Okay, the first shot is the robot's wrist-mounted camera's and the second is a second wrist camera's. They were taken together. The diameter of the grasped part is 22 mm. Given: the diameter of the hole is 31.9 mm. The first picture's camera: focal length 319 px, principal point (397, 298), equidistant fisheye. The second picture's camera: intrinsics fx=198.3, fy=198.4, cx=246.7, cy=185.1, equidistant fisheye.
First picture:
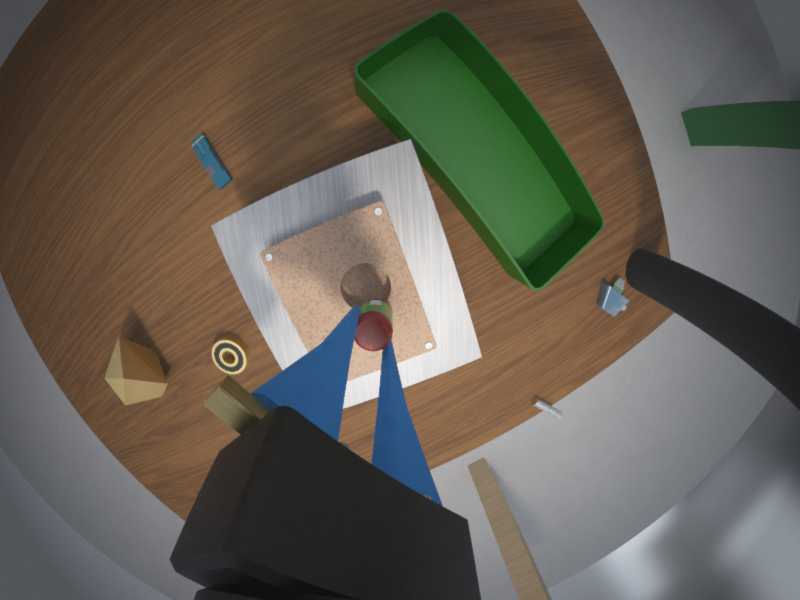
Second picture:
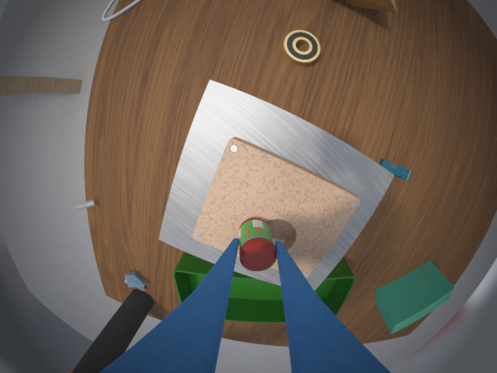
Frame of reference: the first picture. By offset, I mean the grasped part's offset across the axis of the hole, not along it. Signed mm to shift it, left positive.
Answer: 5.0 mm
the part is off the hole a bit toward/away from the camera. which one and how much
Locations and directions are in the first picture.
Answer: away, 17.5 mm
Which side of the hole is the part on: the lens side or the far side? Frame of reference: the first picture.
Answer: the far side
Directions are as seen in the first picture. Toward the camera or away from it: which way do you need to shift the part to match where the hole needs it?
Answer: Toward
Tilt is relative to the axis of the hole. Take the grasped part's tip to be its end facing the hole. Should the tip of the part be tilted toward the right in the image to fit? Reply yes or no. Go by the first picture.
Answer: no
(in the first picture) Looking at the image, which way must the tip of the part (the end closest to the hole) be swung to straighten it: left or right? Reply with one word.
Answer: left
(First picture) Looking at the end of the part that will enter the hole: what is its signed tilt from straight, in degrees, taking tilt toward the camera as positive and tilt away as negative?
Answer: -3°
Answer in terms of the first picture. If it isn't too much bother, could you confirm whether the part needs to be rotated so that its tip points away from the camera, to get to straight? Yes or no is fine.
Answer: No
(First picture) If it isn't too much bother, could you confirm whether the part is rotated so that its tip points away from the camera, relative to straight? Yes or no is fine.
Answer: Yes
